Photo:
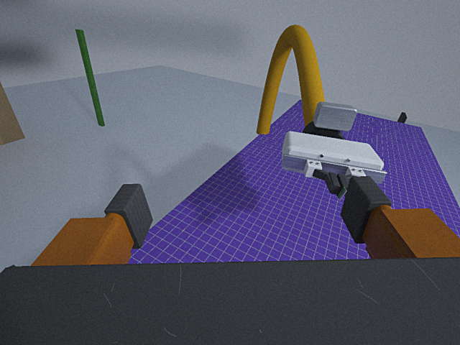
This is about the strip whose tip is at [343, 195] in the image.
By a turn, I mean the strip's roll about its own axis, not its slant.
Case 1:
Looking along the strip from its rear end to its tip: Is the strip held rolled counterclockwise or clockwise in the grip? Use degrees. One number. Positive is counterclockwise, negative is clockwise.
15
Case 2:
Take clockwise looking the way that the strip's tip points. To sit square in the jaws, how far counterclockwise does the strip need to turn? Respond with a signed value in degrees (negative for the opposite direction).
-15
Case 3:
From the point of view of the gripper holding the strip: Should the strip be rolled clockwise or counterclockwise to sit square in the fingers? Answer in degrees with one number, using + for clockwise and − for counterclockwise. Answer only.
15
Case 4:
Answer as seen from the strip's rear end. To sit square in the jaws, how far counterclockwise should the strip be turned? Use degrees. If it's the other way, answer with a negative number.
-15
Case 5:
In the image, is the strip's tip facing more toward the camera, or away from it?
toward
